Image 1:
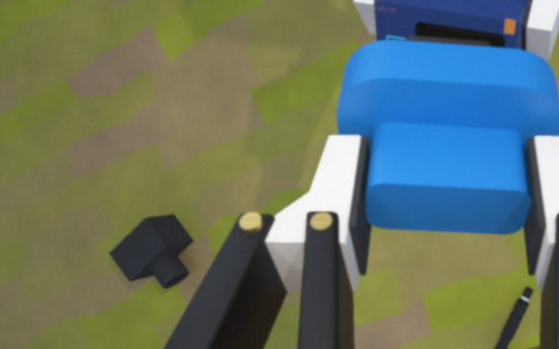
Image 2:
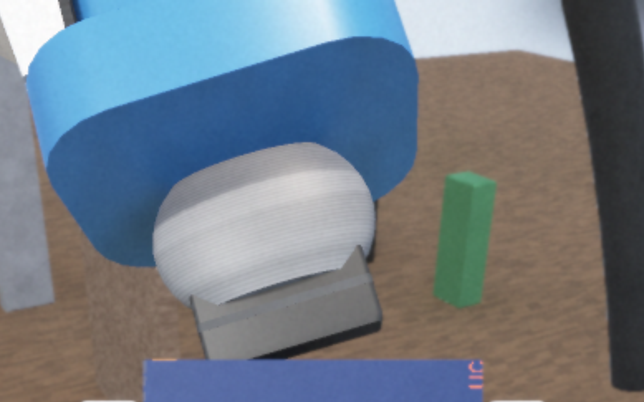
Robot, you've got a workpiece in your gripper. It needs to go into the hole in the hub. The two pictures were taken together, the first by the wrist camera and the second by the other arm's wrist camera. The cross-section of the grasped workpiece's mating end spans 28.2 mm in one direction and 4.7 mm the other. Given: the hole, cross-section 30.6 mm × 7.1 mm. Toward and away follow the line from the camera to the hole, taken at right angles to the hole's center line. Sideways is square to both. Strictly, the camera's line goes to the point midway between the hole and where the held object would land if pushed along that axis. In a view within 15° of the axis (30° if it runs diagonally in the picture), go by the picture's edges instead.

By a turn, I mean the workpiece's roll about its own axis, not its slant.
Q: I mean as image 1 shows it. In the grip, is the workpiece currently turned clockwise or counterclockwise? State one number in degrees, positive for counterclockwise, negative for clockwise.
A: -4.6

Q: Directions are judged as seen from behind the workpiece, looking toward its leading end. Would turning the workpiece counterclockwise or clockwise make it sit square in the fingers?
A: Counterclockwise

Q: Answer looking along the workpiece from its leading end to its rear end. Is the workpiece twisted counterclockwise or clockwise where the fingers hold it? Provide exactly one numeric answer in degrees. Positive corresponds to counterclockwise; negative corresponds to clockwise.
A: +4.6

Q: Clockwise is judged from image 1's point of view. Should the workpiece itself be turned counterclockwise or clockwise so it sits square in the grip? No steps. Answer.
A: Counterclockwise
